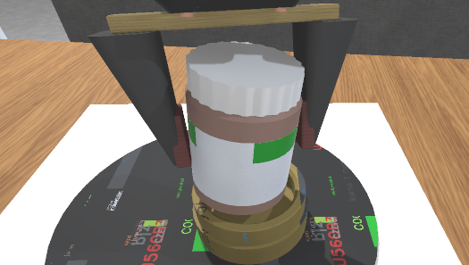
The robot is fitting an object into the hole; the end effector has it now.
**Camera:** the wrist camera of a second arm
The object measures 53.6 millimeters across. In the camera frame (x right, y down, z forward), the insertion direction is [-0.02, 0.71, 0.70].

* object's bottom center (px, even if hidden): (240, 183)
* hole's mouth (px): (249, 185)
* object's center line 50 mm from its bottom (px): (244, 107)
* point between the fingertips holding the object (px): (245, 149)
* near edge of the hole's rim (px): (253, 221)
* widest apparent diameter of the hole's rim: 92 px
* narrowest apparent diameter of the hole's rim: 64 px
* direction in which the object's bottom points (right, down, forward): [-0.14, 0.73, 0.67]
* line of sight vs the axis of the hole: 46°
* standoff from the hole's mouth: 3 mm
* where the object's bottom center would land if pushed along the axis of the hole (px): (241, 187)
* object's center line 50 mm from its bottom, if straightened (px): (231, 108)

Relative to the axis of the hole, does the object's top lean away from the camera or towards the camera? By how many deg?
away, 1°

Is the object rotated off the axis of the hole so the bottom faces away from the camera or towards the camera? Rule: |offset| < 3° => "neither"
neither

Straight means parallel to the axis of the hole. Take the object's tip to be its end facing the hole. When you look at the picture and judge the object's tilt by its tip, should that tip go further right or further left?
The tip should go further right.

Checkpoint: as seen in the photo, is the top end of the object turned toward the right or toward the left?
right

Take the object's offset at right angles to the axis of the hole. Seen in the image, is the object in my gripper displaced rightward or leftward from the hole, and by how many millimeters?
Leftward, 5 mm

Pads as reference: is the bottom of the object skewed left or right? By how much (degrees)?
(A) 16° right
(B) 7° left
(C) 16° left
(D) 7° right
B
